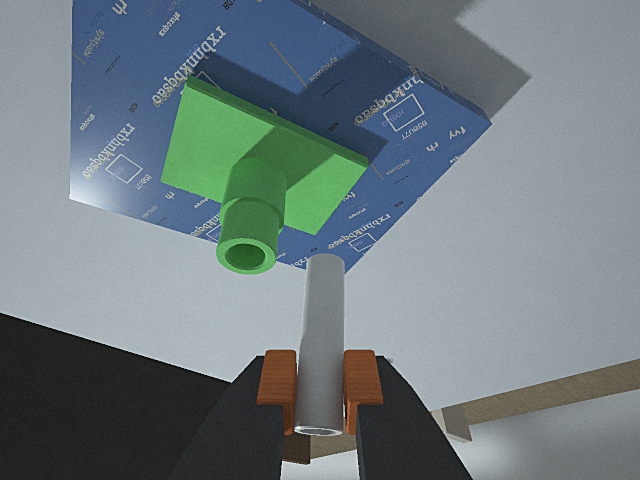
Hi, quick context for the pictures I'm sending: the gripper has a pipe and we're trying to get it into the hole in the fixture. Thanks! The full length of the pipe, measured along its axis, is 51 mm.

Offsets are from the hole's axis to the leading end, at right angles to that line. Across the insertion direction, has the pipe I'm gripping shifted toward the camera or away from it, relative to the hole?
It has shifted toward the camera.
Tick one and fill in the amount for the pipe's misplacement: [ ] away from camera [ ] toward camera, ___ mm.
Toward camera, 12.8 mm
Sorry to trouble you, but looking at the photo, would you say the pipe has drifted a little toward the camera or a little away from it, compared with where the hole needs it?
toward
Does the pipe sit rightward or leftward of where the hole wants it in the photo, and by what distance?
Rightward, 28.5 mm
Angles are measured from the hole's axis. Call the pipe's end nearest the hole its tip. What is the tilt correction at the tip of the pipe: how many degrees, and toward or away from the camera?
6° away from the camera
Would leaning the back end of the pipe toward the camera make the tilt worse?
No
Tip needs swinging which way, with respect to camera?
Away from the camera.
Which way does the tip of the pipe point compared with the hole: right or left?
Right
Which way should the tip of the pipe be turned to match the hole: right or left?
Left
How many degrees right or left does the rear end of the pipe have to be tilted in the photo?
3° right.
